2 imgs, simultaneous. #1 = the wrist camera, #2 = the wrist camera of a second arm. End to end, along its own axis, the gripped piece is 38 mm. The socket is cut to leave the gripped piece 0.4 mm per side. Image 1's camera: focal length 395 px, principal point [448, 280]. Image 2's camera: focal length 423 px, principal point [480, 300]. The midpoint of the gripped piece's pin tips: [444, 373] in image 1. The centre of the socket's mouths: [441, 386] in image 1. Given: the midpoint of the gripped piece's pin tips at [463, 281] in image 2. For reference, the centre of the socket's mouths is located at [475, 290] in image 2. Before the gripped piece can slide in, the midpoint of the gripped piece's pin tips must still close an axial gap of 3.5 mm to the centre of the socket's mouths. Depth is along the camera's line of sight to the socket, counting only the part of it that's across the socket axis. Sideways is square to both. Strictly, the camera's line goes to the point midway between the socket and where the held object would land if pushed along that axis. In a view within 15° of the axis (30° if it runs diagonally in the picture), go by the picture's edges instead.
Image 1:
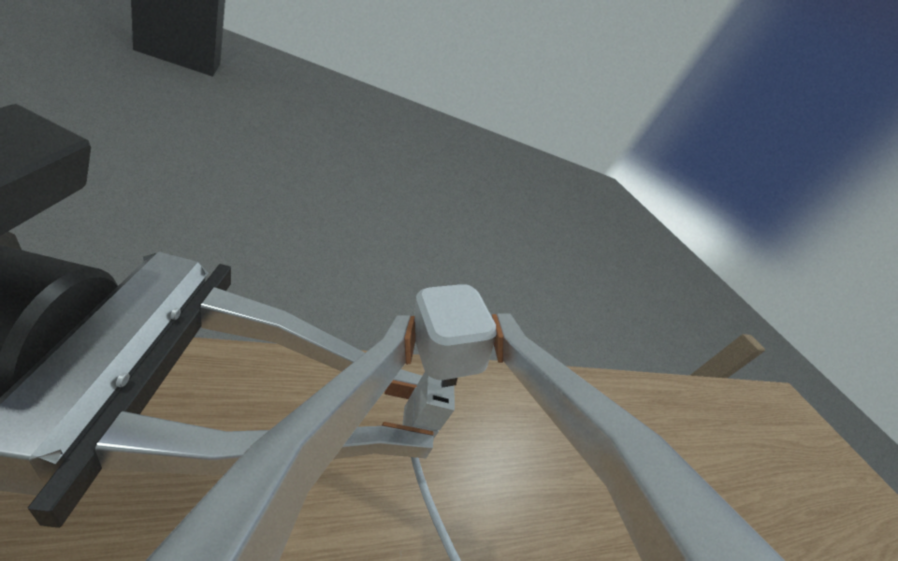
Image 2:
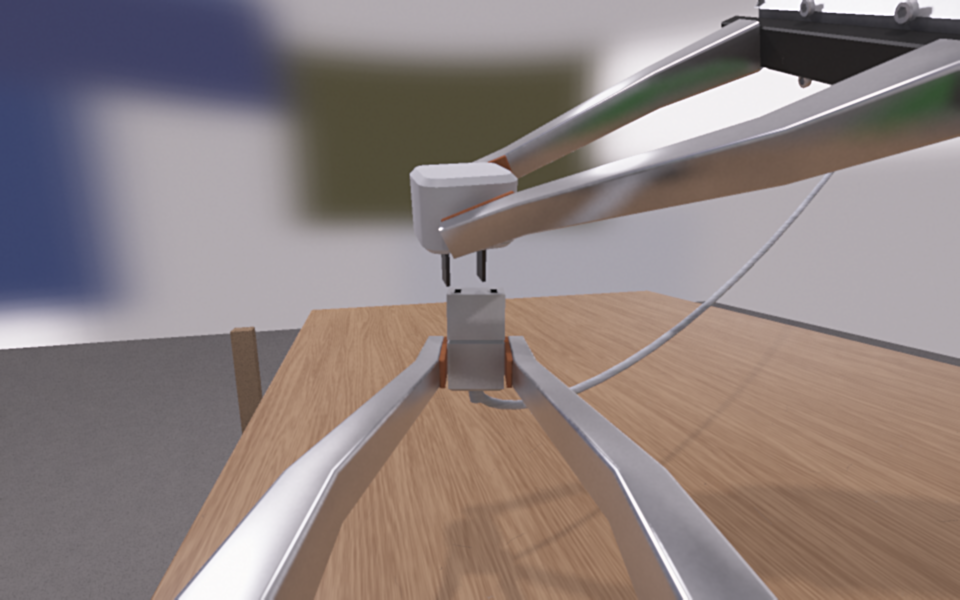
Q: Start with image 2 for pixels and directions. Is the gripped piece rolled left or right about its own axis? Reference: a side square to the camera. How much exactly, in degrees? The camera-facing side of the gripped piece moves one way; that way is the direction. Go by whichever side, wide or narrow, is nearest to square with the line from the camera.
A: 15° right
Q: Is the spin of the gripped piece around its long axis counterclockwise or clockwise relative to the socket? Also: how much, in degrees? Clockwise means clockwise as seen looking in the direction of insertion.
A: 17° counterclockwise
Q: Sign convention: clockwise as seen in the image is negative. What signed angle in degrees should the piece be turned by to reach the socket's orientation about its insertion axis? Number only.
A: -17
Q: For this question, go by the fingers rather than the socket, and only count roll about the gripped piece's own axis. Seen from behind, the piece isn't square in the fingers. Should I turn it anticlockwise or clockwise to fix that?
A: clockwise
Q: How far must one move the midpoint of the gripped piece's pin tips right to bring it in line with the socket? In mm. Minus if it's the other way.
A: 4.2
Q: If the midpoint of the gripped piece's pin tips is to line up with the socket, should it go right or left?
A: right
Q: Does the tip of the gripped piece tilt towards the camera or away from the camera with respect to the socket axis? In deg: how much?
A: 15° away
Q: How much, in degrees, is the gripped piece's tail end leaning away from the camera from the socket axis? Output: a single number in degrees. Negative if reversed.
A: -15
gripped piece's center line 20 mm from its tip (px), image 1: [450, 341]
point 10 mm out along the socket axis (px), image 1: [450, 372]
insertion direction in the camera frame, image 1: [-0.38, 0.73, 0.57]
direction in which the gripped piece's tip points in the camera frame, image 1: [-0.13, 0.78, 0.61]
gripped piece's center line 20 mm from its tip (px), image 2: [463, 226]
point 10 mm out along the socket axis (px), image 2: [475, 262]
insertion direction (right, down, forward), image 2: [0.00, 0.98, 0.21]
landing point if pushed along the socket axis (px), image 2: [464, 290]
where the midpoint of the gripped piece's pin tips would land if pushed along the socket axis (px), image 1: [441, 378]
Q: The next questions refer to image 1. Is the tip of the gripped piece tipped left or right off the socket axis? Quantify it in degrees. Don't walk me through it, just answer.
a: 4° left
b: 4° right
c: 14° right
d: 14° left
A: c
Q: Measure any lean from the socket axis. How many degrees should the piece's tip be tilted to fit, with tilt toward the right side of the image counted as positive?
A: -14°
